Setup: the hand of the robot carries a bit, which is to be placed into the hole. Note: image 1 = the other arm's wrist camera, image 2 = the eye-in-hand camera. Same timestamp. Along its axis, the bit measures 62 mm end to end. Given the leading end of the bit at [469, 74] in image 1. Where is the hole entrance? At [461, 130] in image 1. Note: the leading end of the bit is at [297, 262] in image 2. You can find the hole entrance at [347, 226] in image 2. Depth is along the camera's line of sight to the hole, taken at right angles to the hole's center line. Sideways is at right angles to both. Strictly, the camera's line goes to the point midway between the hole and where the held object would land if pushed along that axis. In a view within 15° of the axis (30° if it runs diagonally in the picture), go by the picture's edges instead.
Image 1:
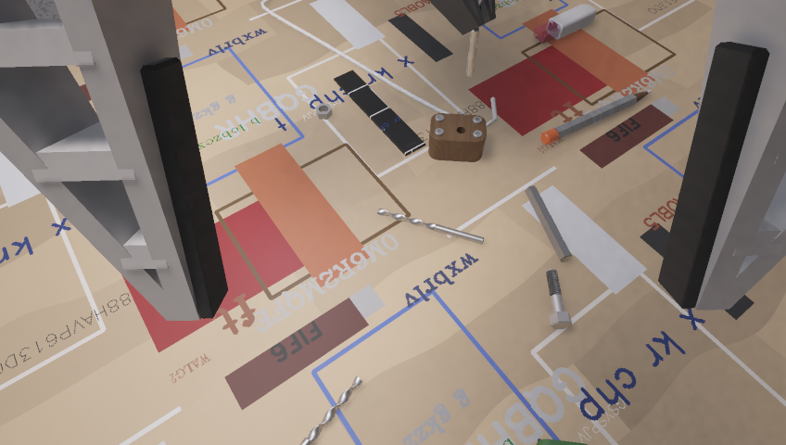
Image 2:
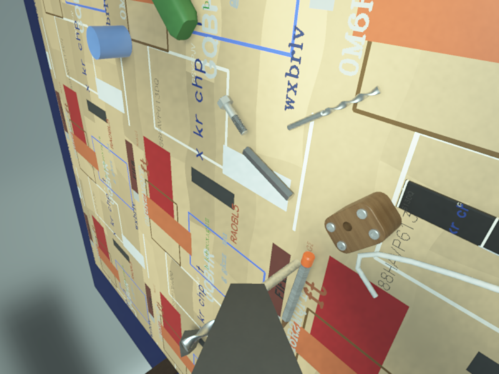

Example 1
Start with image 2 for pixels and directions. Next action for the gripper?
It's lined up and straight, so guide it straight in.
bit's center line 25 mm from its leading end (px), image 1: [474, 33]
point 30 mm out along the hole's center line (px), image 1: [467, 92]
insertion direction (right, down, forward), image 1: [0.00, 0.55, 0.84]
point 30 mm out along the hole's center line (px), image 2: [313, 251]
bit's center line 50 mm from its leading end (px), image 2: [212, 325]
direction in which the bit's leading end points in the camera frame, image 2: [0.70, -0.31, 0.64]
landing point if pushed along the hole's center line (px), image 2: [348, 226]
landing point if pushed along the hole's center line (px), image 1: [460, 130]

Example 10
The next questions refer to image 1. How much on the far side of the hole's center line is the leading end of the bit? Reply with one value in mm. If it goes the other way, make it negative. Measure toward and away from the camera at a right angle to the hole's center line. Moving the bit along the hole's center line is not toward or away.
0.1

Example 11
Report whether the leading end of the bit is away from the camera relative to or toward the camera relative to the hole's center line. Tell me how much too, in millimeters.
away, 0.1 mm

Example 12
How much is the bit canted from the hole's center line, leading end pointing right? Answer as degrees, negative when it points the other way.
1.9
